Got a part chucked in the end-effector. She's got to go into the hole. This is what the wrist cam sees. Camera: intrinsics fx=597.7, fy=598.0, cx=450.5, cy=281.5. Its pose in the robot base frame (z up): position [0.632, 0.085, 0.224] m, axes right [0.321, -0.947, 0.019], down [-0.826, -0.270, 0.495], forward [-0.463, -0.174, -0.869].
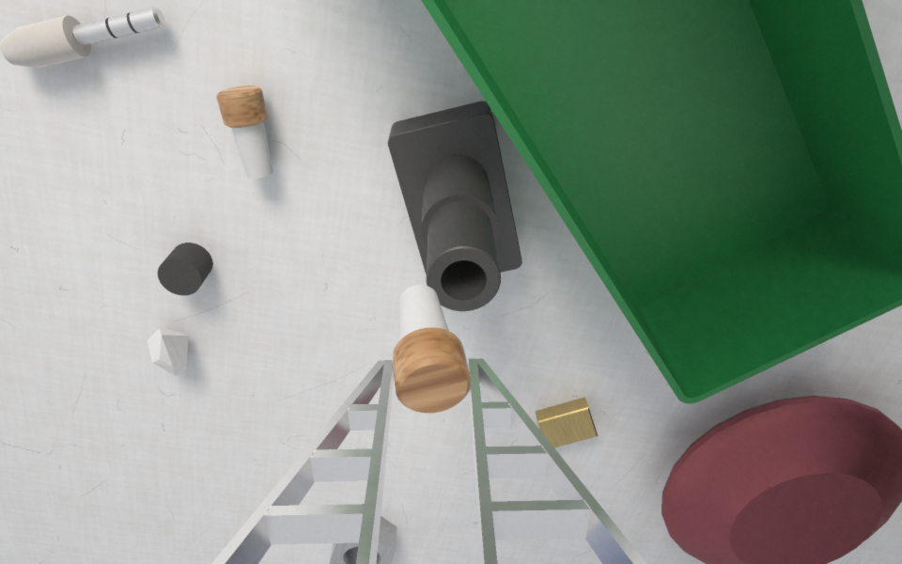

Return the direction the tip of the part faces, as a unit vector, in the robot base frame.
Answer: [0.04, 0.15, -0.99]

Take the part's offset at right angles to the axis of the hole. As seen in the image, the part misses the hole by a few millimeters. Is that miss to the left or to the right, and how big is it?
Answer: To the left, 11.4 mm

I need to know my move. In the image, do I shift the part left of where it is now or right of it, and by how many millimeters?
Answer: Right of it, 11.4 mm

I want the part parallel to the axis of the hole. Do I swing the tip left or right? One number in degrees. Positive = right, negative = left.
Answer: +7

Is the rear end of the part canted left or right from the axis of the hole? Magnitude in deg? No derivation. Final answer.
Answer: Right, 7°

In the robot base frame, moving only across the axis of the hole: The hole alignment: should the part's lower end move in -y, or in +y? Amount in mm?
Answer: -y, 11.0 mm

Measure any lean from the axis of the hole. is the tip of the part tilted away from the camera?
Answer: no

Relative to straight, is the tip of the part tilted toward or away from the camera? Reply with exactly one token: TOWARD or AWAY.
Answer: TOWARD

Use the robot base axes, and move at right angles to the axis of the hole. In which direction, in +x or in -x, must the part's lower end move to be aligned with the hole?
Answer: +x

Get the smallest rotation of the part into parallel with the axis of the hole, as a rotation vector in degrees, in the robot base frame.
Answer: [-9, 2, 0]
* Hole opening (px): [463, 280]
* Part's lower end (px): [418, 300]
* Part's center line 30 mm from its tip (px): [433, 387]
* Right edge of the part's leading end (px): [437, 299]
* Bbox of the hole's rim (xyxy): [440, 260, 486, 300]
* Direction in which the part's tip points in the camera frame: [-0.15, -0.56, 0.81]
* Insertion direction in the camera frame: [-0.02, -0.49, 0.87]
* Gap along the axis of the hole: 10.5 mm
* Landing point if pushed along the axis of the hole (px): [419, 279]
